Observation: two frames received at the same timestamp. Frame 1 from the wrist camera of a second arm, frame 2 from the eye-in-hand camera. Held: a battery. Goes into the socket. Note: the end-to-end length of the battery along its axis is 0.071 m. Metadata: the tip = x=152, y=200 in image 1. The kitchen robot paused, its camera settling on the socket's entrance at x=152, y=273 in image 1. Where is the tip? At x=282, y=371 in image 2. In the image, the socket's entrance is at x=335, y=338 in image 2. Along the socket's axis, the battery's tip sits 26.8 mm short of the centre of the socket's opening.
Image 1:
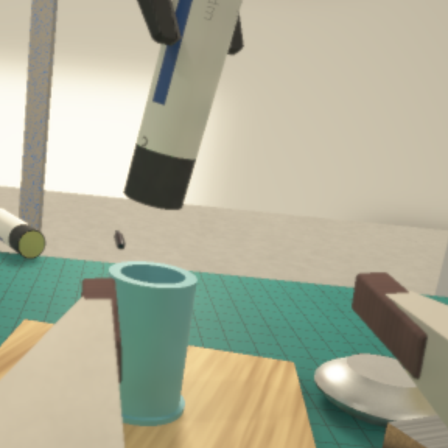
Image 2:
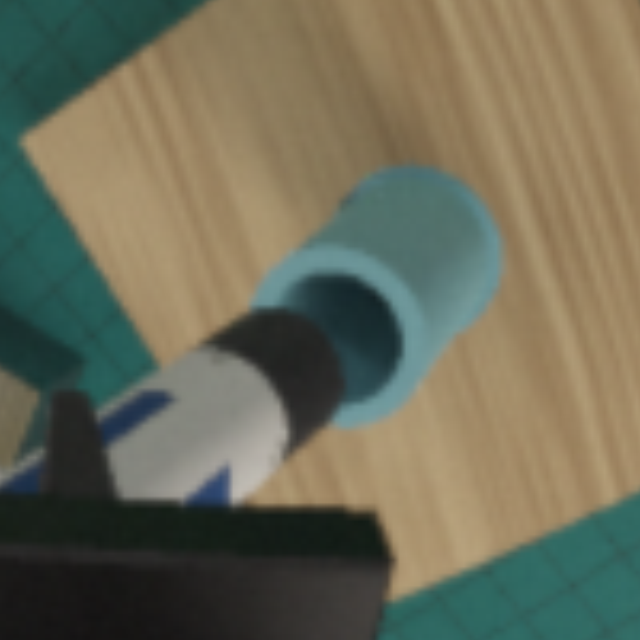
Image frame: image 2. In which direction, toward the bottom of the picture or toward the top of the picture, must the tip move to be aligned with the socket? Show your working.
Tip at x=282, y=371, socket at x=335, y=338
Gap along the axis ≈ 26.8 mm
Pushed straight in, it lands at x=339, y=314
Its miss has a component of 25.0 px toward the top of the picture
Scale that way ≈ 5.66 px/mm
Offset = 25.0 / 5.66 = 4.4 mm
Answer: Down
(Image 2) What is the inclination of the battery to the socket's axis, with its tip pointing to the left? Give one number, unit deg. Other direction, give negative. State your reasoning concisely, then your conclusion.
Tip at x=282, y=371
30 mm back along its center line: x=173, y=455
If it were straight, that would be at x=202, y=450
The difference has a component of 29.8 px to the left
At about 7.11 px/mm, that's 29.8 / 7.11 = 4.2 mm
Its back end leans asin(4.2 / 30) = 8° that way, so its tip points to the right
Answer: -8
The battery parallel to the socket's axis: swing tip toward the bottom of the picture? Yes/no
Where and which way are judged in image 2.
Yes
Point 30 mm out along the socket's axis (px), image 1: x=163, y=191
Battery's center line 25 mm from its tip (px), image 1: x=172, y=128
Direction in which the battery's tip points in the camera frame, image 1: [-0.23, 0.92, 0.32]
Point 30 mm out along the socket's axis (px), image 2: x=271, y=405
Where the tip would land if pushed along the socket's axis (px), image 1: x=143, y=275
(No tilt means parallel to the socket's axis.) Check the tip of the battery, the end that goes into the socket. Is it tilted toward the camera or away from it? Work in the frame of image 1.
Away from it
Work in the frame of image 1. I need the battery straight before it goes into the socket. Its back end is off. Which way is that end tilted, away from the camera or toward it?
Toward the camera.
